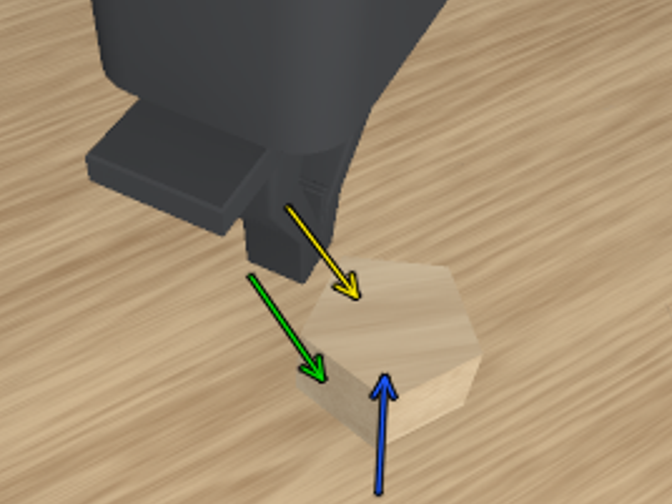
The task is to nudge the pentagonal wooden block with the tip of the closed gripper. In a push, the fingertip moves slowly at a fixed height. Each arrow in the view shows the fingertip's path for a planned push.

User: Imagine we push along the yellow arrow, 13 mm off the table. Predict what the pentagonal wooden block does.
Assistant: It slides along with almost no turn.
